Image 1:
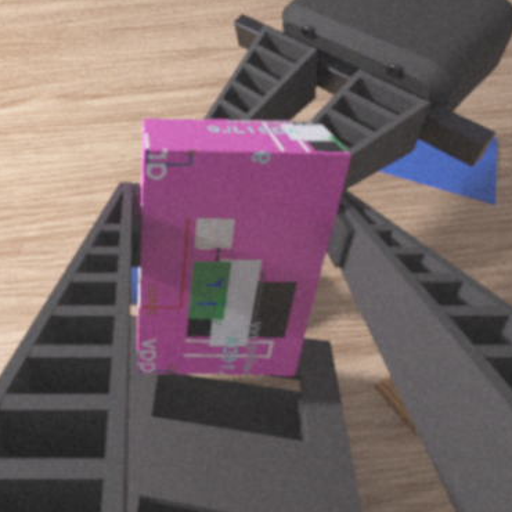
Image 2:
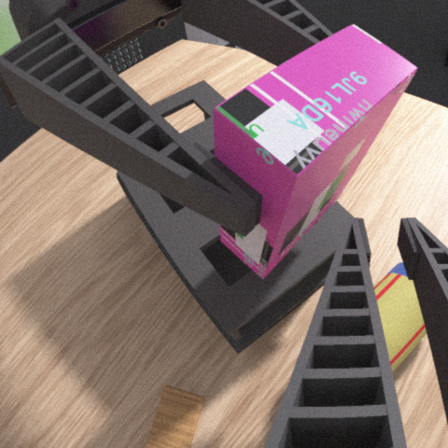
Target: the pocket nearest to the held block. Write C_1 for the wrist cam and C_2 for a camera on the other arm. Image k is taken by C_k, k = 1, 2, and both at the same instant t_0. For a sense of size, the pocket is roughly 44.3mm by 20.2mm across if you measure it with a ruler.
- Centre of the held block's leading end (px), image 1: (211, 347)
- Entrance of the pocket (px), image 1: (228, 394)
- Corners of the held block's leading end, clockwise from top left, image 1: (137, 322), (275, 324), (294, 376), (137, 374)
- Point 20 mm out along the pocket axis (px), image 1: (235, 357)
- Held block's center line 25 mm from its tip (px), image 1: (219, 281)
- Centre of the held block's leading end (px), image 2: (283, 218)
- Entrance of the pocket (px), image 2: (259, 235)
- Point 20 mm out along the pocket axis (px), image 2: (257, 206)
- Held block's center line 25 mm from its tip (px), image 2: (294, 184)
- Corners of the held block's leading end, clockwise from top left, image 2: (221, 241), (301, 165), (339, 197), (262, 279)
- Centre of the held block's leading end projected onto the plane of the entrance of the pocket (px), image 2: (282, 236)
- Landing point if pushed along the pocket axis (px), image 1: (207, 372)

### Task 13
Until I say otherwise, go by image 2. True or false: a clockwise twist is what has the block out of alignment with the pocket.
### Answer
False

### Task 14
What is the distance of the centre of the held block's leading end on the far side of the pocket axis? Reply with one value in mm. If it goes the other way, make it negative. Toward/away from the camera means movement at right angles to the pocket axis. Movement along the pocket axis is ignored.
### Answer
-1

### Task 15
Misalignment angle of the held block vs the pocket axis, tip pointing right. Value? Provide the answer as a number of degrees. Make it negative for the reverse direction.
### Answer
-6

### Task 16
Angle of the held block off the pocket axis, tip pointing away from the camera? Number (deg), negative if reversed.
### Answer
8

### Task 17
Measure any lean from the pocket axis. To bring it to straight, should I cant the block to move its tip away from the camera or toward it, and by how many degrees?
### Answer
Tip toward the camera, 8°

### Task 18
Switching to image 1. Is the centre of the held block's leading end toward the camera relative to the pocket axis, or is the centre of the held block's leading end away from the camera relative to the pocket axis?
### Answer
Away
